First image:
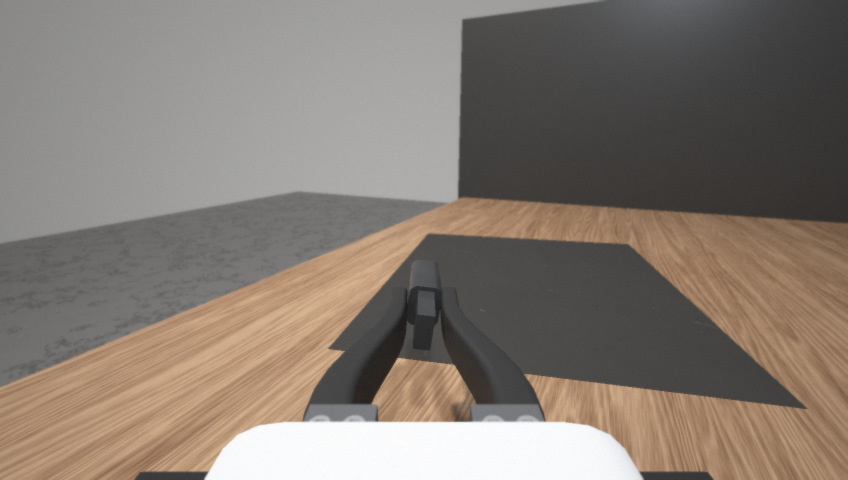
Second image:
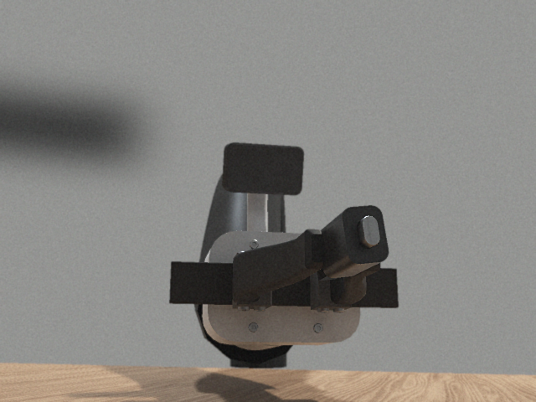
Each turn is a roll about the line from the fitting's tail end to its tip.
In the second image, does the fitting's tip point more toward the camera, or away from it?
toward

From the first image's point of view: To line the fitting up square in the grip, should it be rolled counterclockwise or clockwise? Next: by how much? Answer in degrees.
7° counterclockwise

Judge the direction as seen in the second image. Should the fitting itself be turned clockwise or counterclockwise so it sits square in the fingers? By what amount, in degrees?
7° clockwise
